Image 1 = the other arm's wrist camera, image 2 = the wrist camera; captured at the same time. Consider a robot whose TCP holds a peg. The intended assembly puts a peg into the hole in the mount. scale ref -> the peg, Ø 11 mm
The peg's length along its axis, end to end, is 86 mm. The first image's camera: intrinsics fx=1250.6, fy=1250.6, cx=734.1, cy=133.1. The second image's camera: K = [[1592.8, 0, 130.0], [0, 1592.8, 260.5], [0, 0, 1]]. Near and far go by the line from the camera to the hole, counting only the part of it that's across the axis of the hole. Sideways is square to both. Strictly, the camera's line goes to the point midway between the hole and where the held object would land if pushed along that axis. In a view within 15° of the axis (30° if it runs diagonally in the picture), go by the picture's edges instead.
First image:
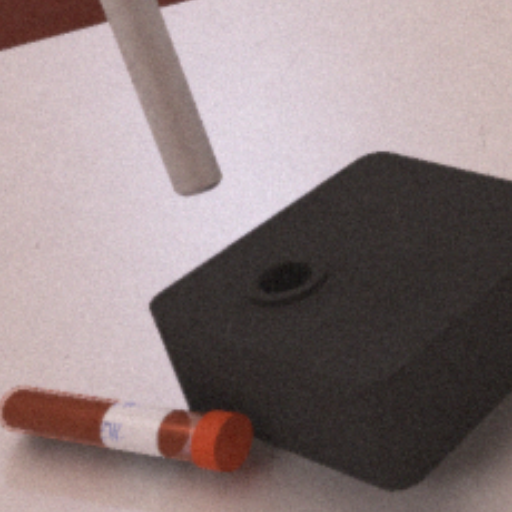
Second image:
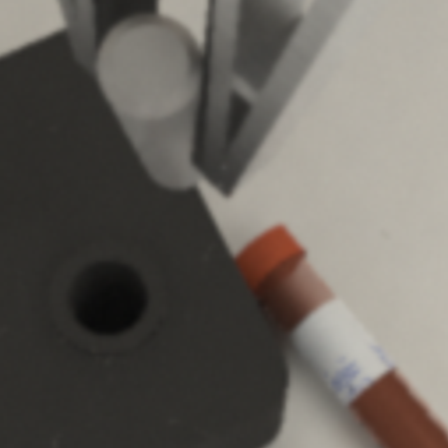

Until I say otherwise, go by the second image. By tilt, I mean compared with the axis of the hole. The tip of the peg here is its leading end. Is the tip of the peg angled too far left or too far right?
Too far right

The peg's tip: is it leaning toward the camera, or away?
away

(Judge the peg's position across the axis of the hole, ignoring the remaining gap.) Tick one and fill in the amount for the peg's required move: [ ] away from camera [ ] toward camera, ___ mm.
Toward camera, 9.5 mm

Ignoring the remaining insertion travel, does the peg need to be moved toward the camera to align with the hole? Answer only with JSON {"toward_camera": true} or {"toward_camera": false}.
{"toward_camera": true}

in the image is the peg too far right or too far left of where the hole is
too far right

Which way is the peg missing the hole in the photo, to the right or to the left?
It's missing it to the right.

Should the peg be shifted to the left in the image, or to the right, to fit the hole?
It should be shifted to the left.
